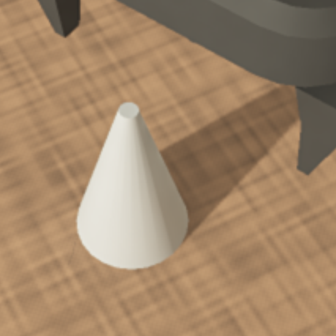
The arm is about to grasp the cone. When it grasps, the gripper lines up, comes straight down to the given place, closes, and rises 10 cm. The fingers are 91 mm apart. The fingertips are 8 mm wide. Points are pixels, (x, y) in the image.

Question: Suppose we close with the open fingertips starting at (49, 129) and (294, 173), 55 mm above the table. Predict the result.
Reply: It's held firmly, and lifts cleanly.
